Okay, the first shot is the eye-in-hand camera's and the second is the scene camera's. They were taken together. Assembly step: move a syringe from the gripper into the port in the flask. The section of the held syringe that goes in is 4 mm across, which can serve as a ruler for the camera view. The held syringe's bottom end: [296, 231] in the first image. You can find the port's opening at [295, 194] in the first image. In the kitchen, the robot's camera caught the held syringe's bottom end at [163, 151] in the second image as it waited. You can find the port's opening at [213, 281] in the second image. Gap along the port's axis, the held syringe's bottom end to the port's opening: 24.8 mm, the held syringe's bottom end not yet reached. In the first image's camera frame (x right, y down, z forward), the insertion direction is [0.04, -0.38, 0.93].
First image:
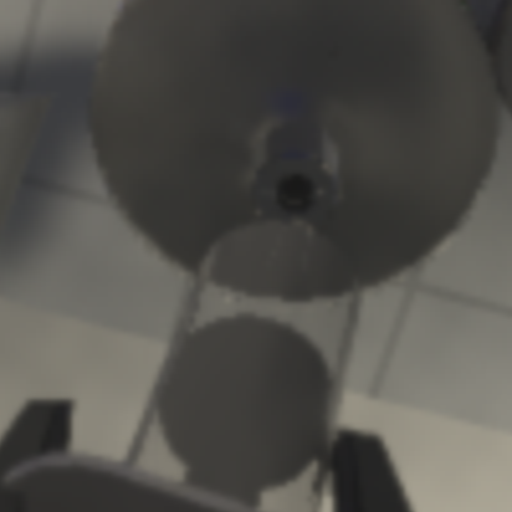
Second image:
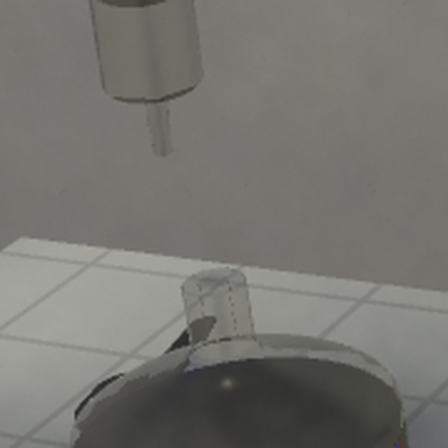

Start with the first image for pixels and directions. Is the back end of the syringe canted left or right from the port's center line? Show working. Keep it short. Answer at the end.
Tip at [296, 231]
30 mm back along its center line: [255, 375]
If it were straight, that would be at [297, 356]
The difference has a component of 42.9 px left
At about 10.65 px/mm, that's 42.9 / 10.65 = 4.0 mm
Its back end leans asin(4.0 / 30) = 8° that way, so its tip points right
Answer: left

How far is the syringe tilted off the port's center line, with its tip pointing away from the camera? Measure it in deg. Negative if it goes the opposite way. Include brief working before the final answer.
If it were straight, the syringe would be seen about 23° from end-on
It's seen about 28° from end-on
Its back end leans 28 - 23 = 5° away from the camera, so its tip points towards the camera
Answer: -5

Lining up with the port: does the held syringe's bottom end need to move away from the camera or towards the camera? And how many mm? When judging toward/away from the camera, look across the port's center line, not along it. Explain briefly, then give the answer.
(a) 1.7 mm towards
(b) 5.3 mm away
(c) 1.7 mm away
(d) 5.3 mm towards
The first image: tip at [296, 231], port at [295, 194]
The second image: tip at [163, 151], port at [213, 281]
Let g be the gap along the axis, d the offset away from the first image's camera, and s the offset to the right in the first image
s ≈ 0.1 mm
In the first image it looks 4.2 mm out along the axis: 0.37 g + 0.93 d = 4.2
In the second image it looks 23.3 mm out along the axis: 0.91 g - 0.14 d + 0.39 s = 23.3
Solving: g = 24.7 mm, d = -5.3 mm
Answer: b

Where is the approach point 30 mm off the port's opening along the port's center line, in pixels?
[296, 294]

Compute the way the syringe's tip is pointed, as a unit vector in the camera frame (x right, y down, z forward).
[0.17, -0.44, 0.88]

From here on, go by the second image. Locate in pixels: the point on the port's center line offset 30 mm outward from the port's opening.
[187, 123]

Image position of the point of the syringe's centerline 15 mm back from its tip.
[152, 75]

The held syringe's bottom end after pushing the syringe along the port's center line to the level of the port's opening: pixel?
[184, 281]

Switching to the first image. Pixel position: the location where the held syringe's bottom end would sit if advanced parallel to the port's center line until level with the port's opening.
[296, 155]

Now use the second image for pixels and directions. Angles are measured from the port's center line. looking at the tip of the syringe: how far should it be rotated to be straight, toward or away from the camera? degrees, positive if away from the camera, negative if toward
-9°
